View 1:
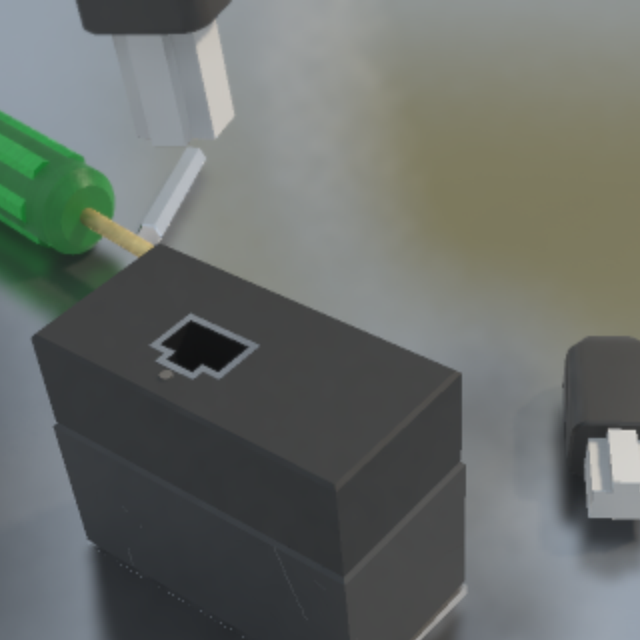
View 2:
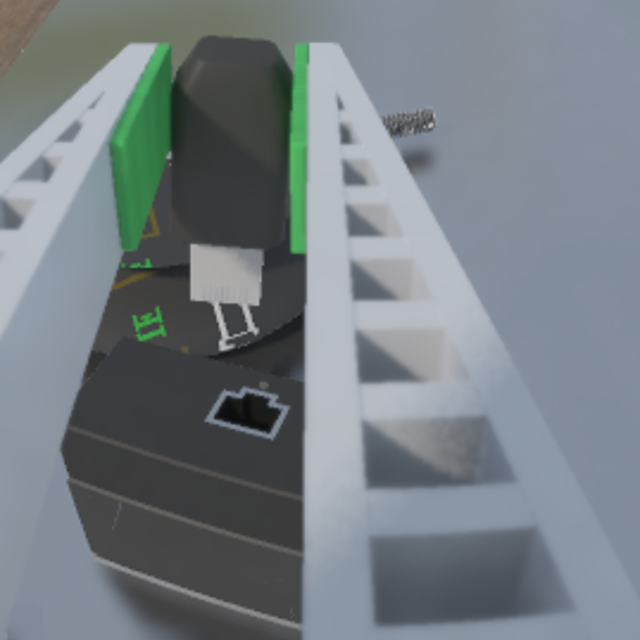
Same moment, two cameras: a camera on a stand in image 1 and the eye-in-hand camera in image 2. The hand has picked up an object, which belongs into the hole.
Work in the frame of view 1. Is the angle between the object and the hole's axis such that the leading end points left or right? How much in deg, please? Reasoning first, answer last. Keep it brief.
Leading end at (186, 128)
10 mm back along its center line: (169, 54)
If it were straight, that would be at (174, 56)
The difference has a component of 4.3 px left
At about 7.77 px/mm, that's 4.3 / 7.77 = 0.6 mm
Its tail end leans asin(0.6 / 10) = 3° that way, so its leading end points right
Answer: 3 degrees right

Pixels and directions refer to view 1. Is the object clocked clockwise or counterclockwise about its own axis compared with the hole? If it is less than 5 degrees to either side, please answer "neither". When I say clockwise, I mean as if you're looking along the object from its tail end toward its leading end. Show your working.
Across its leading end, its midline runs from (148, 127) to (225, 129)
Matched to the hole, that would run from (156, 121) to (217, 135)
So it's rolled about 19° counterclockwise
Answer: Counterclockwise

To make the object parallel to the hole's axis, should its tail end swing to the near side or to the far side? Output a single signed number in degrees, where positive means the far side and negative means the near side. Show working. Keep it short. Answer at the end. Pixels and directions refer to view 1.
Leading end at (186, 128)
10 mm back along its center line: (169, 54)
If it were straight, that would be at (174, 56)
The difference has a component of 4.0 px to the far side
At about 3.73 px/mm, that's 4.0 / 3.73 = 1.1 mm
Its tail end leans asin(1.1 / 10) = 6° that way, so its leading end points to the near side
Answer: -6

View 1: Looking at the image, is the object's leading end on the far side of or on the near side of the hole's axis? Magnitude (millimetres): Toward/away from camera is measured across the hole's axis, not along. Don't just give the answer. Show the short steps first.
View 1: leading end at (186, 128), hole at (204, 345)
View 2: leading end at (226, 291), hole at (247, 414)
Let g be the gap along the axis, d the offset away from view 1's camera, and s the offset to the right in view 1
s ≈ 2.7 mm
In view 1 it looks 28.5 mm out along the axis: 0.79 g + 0.61 d - 0.01 s = 28.5
In view 2 it looks 21.5 mm out along the axis: 0.69 g - 0.68 d - 0.27 s = 21.5
Solving: g = 34.4 mm, d = 2.2 mm
Answer: 2.2 mm to the far side

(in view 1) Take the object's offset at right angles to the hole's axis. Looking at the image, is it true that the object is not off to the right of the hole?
No

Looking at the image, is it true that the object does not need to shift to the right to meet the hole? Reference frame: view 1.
Yes
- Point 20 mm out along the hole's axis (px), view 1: (184, 233)
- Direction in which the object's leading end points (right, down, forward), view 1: [0.15, 0.71, 0.69]
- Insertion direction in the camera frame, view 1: [0.08, 0.65, 0.76]
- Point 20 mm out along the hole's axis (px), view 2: (241, 341)
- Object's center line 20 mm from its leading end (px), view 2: (229, 197)
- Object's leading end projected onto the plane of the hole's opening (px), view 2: (239, 425)
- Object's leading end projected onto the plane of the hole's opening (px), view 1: (220, 334)
